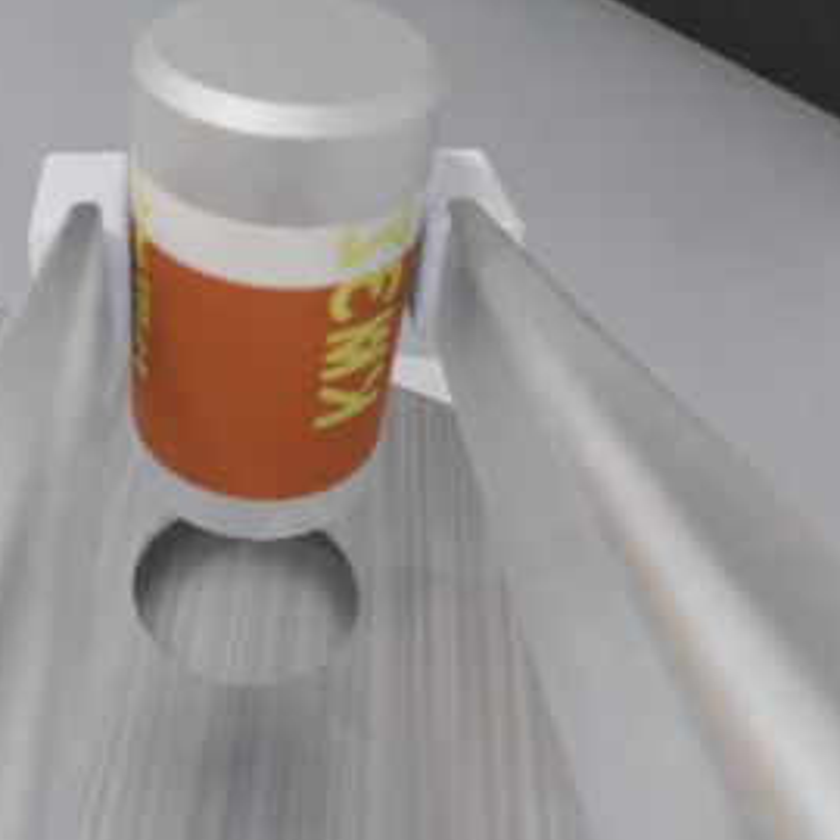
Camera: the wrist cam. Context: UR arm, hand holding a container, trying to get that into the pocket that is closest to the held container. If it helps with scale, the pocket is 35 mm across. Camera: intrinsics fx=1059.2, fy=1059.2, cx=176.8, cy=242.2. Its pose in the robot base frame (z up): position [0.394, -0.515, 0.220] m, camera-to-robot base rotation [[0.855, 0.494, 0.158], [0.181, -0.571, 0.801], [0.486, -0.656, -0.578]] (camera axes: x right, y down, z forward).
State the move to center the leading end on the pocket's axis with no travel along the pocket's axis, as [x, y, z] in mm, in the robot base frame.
[-0.4, 6.4, -0.2]
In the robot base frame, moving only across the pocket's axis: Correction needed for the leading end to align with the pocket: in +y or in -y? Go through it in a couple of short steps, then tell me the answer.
Move right ≈ 0.1 mm, along [0.86, 0.09, 0.50]
Move away from the camera ≈ 6.4 mm, along [-0.08, 1.00, -0.05]
y: 0.1 × 0.09 + 6.4 × 1.0 = 6.4 mm
=> +y
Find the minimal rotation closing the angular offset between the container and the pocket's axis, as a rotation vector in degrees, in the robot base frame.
[0, -2, 0]
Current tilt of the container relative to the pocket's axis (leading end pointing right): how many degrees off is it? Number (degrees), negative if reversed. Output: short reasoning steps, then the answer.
Leading end at (251, 452)
50 mm back along its center line: (283, 111)
If it were straight, that would be at (267, 111)
The difference has a component of 16.7 px right
At about 9.8 px/mm, that's 16.7 / 9.8 = 1.7 mm
Its tail end leans asin(1.7 / 50) = 2° that way, so its leading end points left
=> -2
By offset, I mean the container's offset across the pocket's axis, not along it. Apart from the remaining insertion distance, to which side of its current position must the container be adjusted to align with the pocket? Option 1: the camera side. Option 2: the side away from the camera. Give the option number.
2
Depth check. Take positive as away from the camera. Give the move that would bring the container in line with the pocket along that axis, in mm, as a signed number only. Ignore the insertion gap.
+6.4
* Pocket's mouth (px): (245, 580)
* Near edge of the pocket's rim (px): (240, 684)
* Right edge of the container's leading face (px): (355, 461)
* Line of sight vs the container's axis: 44°
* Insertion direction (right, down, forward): [0.01, 0.82, 0.58]
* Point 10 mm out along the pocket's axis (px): (247, 538)
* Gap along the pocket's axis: 34.9 mm
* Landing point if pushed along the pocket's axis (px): (243, 616)
